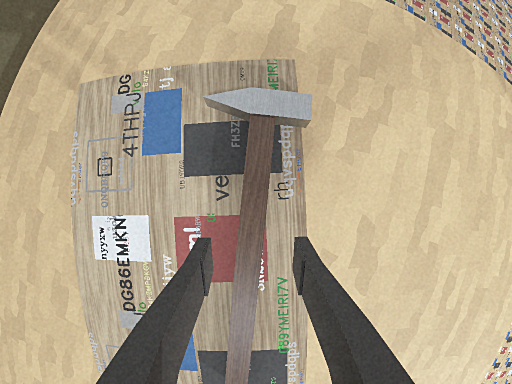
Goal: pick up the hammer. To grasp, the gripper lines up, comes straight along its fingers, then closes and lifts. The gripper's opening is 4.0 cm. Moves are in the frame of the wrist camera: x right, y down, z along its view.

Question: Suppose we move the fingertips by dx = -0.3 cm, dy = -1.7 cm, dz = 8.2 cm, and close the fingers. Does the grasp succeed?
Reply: Yes

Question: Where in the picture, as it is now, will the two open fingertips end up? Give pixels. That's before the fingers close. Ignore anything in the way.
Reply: [225, 209] and [276, 209]
